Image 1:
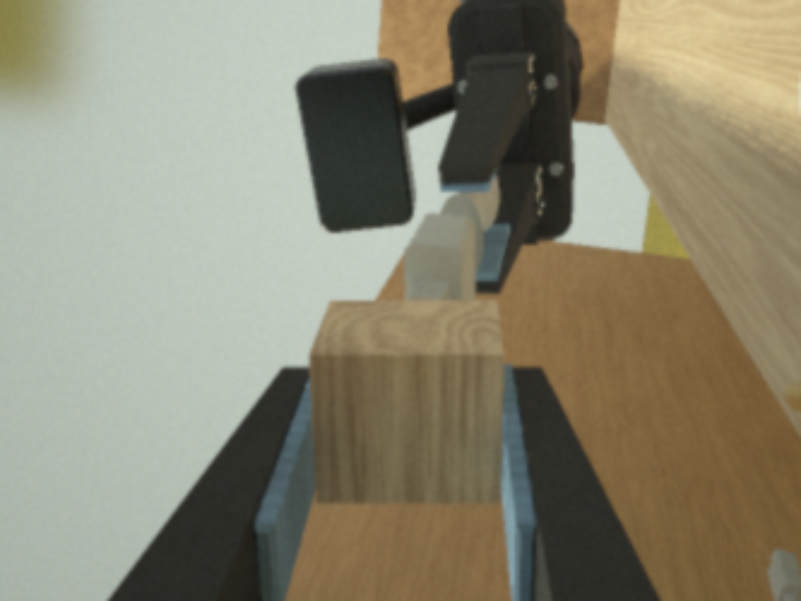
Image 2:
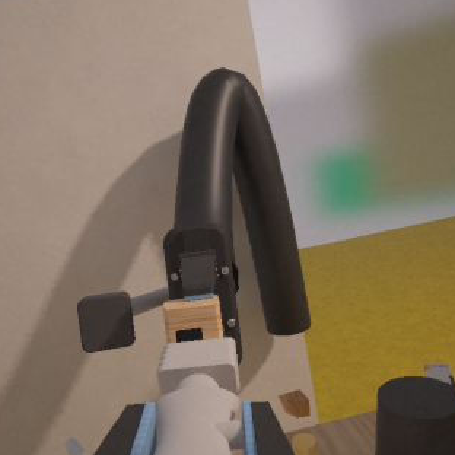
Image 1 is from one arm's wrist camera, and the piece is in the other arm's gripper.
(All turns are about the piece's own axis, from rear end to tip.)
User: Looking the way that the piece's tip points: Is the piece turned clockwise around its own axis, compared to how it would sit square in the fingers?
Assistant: No

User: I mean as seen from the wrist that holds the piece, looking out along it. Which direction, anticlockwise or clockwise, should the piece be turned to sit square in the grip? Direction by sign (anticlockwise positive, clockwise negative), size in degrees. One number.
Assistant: -5
